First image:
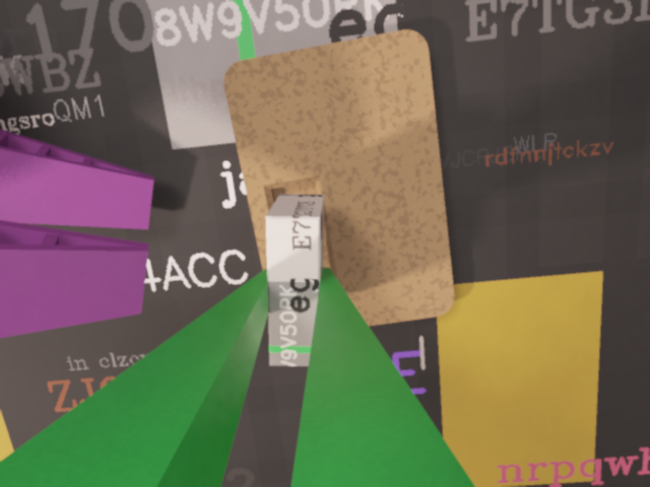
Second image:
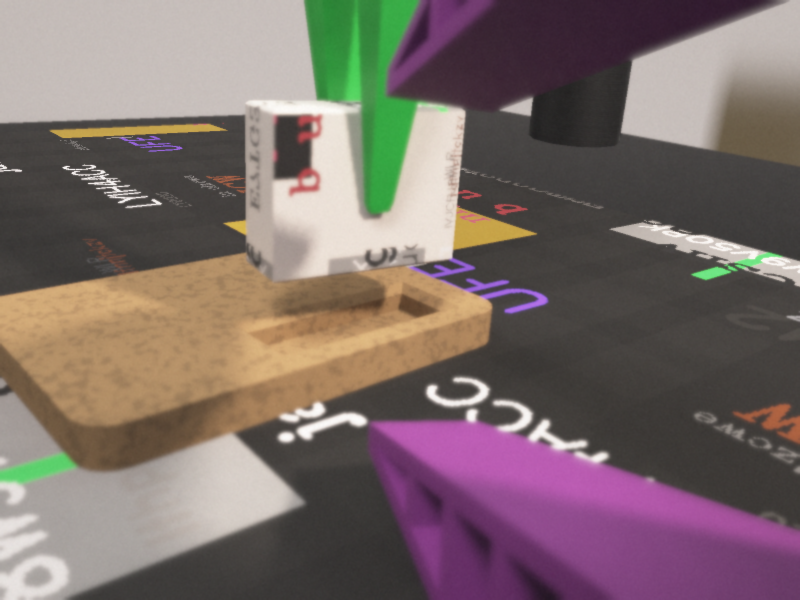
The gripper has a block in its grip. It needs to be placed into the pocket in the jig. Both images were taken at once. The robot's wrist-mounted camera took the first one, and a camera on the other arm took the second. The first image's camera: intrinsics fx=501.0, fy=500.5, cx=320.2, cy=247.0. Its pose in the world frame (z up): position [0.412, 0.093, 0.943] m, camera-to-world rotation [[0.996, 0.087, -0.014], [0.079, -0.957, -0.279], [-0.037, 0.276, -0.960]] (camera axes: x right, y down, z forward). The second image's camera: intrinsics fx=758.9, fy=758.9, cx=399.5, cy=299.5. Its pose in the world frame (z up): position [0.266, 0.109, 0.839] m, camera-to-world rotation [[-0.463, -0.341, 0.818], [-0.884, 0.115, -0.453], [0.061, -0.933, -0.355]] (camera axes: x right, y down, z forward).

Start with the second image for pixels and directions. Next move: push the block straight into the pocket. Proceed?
No. Roll the block 10° counterclockwise, as seen from its rear end. Then slide it straight in.
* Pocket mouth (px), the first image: (304,248)
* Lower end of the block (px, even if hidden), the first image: (302,258)
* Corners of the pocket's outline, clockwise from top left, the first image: (270,190), (315,182), (335,302), (293,308)
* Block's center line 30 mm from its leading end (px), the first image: (294,292)
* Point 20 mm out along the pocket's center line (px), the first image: (299,266)
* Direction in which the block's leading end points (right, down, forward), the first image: [0.04, -0.28, 0.96]
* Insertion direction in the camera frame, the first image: [0.04, -0.28, 0.96]
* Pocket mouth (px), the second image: (351,314)
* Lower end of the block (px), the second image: (352,261)
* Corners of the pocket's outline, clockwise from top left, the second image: (245,324), (402,285), (446,305), (287,350)
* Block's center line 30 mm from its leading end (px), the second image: (358,117)
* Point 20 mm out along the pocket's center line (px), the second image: (355,224)
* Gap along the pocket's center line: 12 mm
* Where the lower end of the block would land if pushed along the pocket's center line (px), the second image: (350,313)
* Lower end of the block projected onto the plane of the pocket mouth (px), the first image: (305,247)

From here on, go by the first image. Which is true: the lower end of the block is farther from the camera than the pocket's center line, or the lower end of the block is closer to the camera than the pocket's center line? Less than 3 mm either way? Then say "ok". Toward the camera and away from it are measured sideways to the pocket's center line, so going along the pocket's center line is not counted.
ok
